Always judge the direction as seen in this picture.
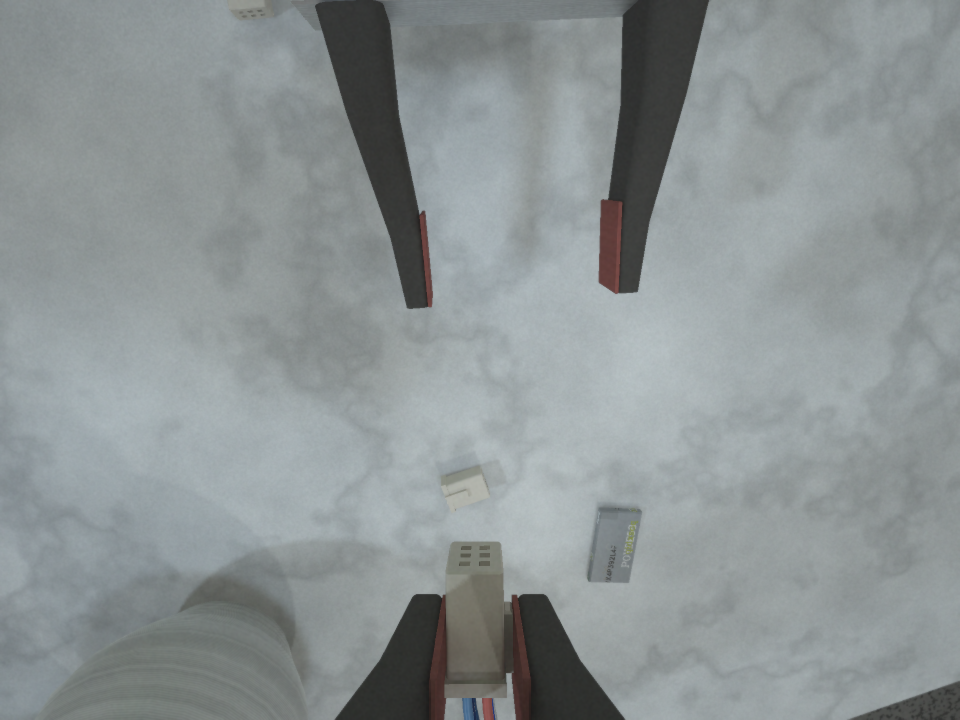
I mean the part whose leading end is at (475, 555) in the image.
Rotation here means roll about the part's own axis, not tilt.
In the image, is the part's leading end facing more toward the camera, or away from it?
Toward

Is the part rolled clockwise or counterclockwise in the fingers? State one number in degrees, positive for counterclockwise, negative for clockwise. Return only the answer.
-1
